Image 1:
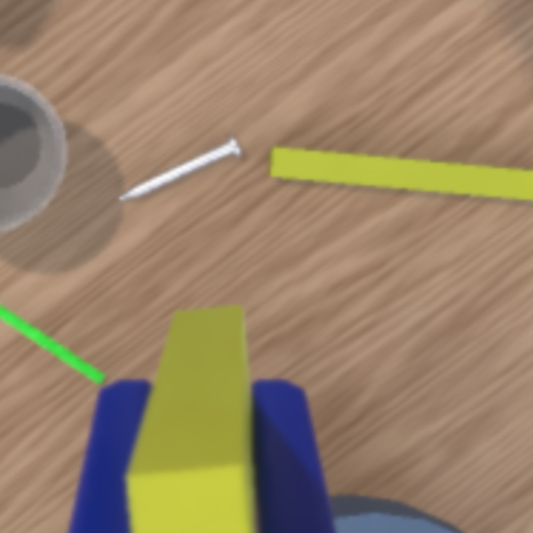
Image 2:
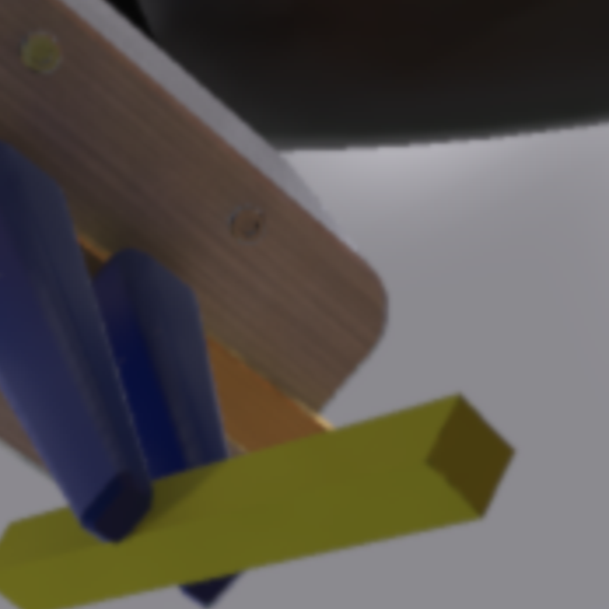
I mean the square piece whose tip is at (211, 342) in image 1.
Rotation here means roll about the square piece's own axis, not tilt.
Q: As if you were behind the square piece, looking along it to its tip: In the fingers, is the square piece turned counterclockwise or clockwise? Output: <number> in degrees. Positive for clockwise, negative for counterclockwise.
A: -5.7
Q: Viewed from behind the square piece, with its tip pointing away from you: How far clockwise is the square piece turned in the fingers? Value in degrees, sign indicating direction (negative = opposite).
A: -5.7
